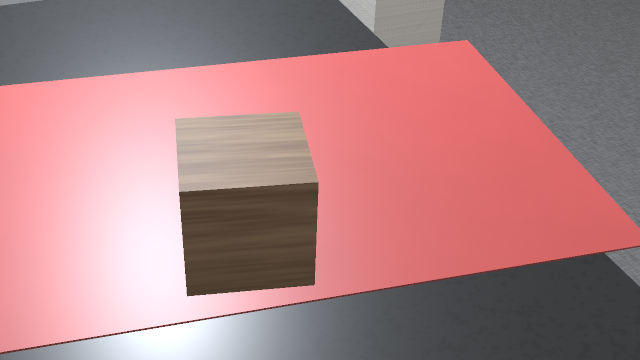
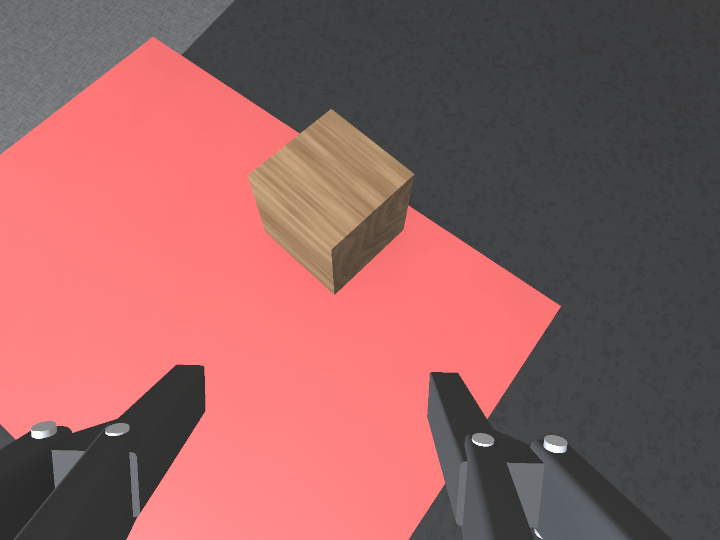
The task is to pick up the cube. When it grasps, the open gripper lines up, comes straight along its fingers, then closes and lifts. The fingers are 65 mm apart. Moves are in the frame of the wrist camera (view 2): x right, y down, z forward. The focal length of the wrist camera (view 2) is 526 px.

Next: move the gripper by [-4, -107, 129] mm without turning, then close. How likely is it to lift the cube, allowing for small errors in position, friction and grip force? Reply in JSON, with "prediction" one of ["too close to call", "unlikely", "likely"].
{"prediction": "unlikely"}

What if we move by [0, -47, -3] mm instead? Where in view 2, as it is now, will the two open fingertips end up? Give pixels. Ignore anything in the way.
[202, 227] and [429, 234]

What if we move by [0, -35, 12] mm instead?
[216, 268] and [423, 274]

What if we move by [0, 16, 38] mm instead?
[236, 408] and [414, 414]

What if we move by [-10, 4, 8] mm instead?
[180, 395] and [392, 401]
